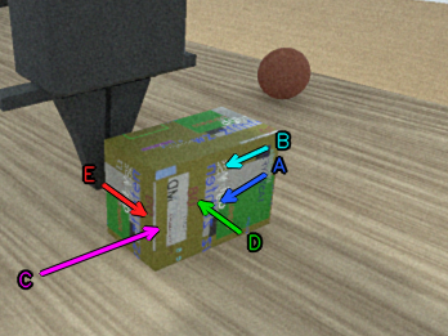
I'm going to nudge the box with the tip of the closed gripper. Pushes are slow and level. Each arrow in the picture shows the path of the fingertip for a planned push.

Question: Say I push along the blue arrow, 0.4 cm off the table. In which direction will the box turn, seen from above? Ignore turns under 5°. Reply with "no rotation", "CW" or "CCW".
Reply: no rotation
